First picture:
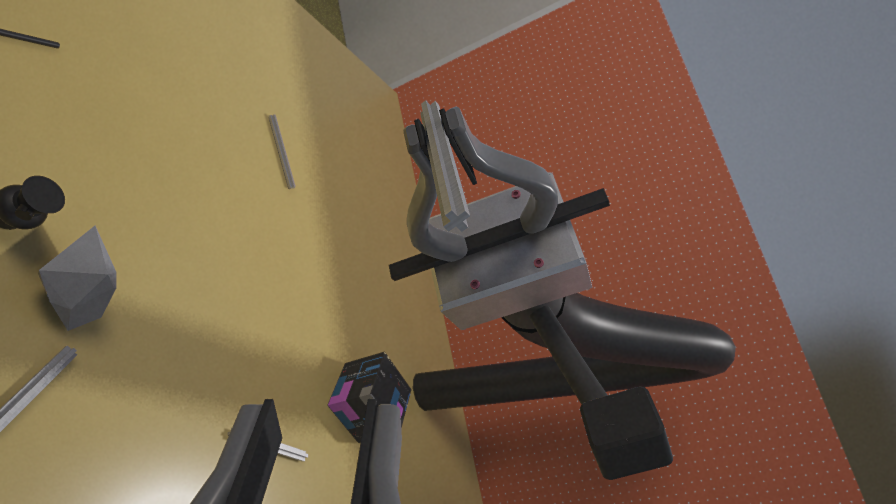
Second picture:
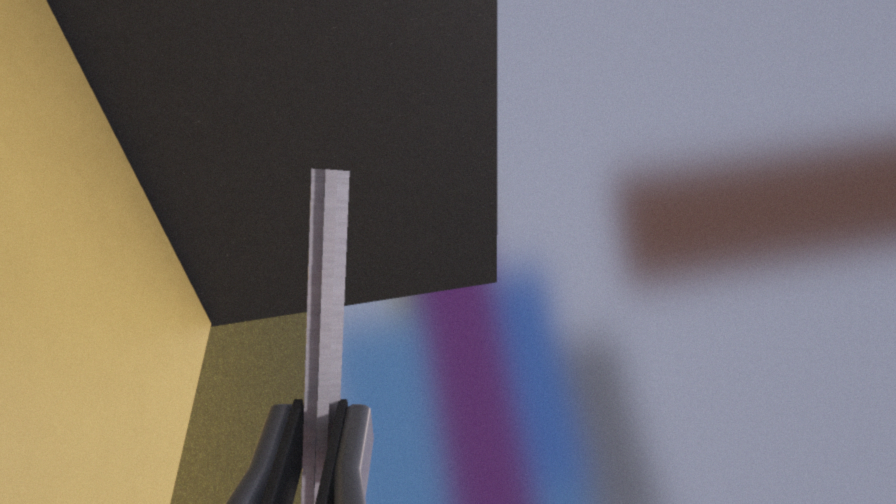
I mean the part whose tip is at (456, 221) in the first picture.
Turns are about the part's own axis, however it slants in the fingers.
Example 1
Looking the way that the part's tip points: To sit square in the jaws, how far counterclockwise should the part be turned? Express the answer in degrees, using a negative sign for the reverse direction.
16
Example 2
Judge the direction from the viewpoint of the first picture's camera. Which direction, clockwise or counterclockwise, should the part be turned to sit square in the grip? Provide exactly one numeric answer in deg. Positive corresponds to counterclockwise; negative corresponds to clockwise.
-16
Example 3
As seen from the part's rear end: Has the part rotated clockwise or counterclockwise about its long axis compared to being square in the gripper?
clockwise
